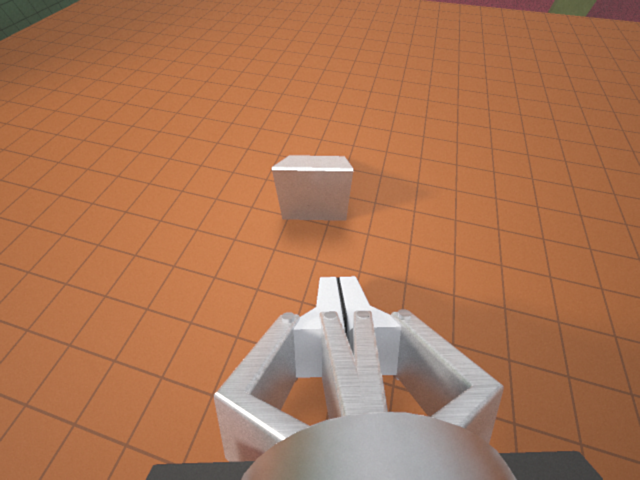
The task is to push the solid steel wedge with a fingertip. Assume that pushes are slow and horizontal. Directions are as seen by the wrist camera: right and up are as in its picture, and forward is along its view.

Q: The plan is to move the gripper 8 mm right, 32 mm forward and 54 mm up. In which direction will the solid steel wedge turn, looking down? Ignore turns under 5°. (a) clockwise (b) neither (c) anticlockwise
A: c

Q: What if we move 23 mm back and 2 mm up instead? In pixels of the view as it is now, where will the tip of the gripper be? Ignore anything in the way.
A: (341, 303)

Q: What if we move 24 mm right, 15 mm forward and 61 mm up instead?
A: (378, 182)

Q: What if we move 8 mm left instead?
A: (321, 296)

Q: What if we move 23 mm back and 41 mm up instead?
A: (341, 209)
